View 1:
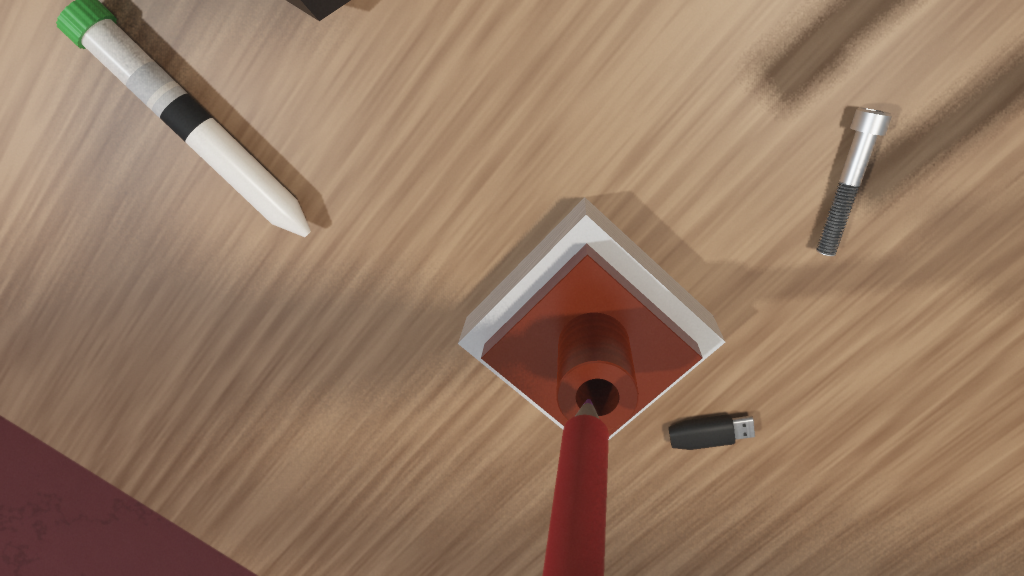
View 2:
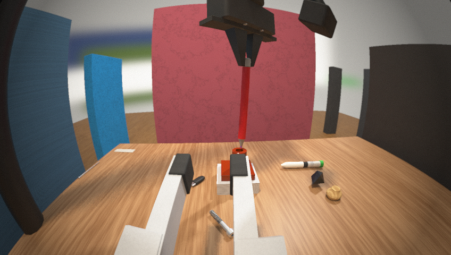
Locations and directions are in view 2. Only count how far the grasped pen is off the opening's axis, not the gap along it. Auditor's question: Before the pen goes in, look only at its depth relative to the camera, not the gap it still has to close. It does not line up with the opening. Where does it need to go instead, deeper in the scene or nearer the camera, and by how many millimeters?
Nearer the camera, 1.4 mm
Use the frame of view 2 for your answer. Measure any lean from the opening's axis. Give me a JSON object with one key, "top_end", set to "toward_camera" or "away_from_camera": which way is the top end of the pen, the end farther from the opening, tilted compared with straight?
{"top_end": "away_from_camera"}
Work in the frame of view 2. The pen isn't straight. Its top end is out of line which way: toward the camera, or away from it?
away
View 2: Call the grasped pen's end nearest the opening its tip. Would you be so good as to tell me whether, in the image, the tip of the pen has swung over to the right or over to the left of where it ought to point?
It has swung 3° over to the left.
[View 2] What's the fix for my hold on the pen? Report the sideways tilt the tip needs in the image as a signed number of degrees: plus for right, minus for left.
3°
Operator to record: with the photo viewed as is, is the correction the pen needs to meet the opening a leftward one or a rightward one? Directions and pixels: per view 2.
Leftward
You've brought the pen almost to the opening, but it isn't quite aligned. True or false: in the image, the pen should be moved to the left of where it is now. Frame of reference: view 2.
True
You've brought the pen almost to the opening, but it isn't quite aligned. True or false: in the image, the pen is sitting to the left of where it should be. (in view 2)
False
